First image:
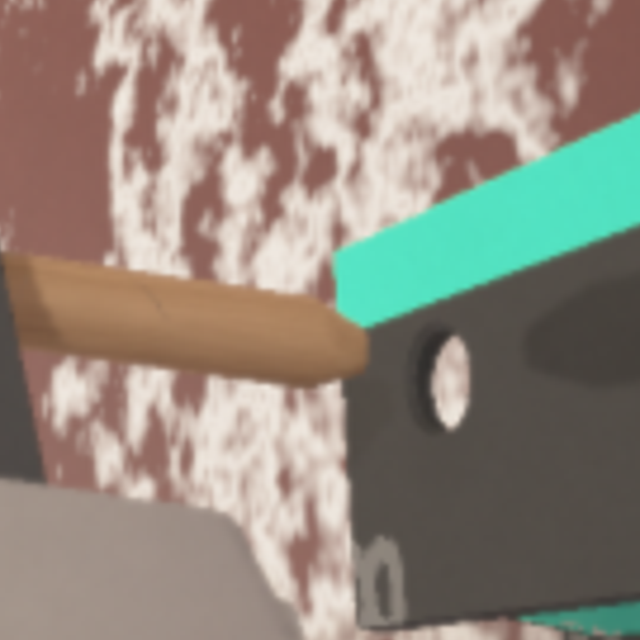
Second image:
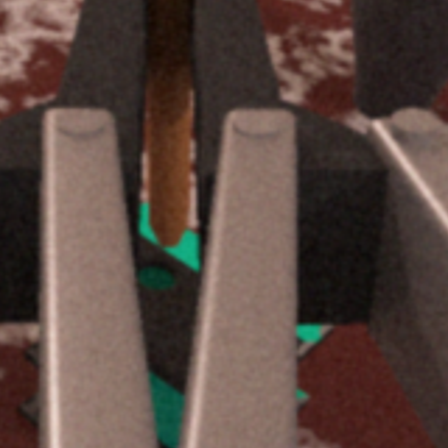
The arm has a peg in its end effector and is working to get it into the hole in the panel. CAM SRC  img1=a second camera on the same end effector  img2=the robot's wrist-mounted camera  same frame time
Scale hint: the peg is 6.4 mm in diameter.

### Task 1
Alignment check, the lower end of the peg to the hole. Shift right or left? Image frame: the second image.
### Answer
Left
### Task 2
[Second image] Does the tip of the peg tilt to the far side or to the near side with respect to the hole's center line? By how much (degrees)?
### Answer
Near side, 4°
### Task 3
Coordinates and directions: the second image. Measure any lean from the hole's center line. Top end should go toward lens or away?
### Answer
toward
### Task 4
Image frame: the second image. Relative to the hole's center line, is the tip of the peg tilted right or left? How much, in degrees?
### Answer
Right, 9°
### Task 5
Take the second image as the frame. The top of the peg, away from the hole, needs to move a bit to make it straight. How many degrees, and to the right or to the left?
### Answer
9° to the right
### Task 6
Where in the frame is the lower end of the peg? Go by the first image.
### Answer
(358, 349)
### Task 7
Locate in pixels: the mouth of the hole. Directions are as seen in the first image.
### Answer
(436, 378)
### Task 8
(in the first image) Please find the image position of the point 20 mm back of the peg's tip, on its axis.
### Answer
(93, 311)
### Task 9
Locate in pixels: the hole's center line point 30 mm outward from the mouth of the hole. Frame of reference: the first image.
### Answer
(65, 291)
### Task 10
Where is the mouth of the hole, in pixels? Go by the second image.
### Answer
(156, 272)
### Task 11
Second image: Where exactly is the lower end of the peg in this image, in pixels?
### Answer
(168, 241)
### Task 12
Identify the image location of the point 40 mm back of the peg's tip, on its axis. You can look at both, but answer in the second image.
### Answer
(169, 9)
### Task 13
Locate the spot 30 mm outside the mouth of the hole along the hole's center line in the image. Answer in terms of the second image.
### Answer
(187, 122)
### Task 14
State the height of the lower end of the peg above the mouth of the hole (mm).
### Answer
7 mm
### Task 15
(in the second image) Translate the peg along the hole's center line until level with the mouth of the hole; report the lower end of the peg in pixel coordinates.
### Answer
(162, 273)
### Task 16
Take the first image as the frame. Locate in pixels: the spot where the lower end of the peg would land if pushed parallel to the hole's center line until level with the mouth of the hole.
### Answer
(441, 368)
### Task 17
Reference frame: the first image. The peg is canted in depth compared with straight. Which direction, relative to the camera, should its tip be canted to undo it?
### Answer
Away from the camera
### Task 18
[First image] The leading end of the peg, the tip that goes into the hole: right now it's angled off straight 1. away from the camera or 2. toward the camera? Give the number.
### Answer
2
